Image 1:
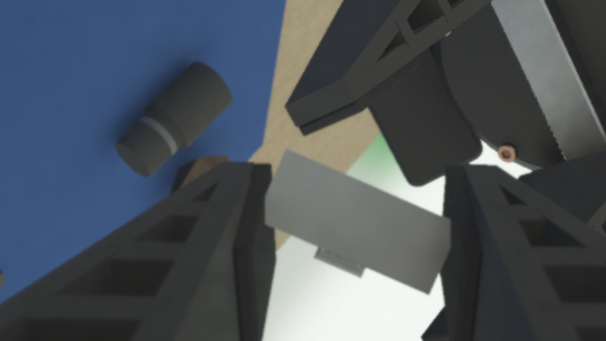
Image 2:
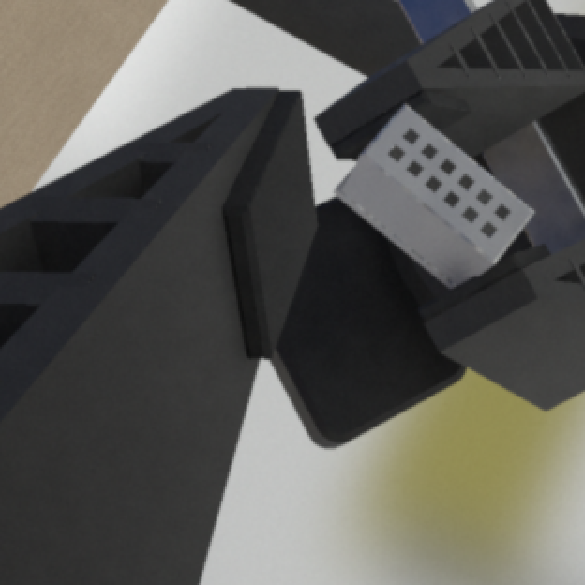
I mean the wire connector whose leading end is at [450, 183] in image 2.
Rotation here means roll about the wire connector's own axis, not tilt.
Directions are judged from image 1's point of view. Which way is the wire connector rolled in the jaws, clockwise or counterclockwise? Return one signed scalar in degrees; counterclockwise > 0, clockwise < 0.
-23
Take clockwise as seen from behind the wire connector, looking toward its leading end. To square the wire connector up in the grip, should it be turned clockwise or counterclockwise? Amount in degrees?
Counterclockwise, 23°
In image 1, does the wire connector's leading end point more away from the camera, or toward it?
Away
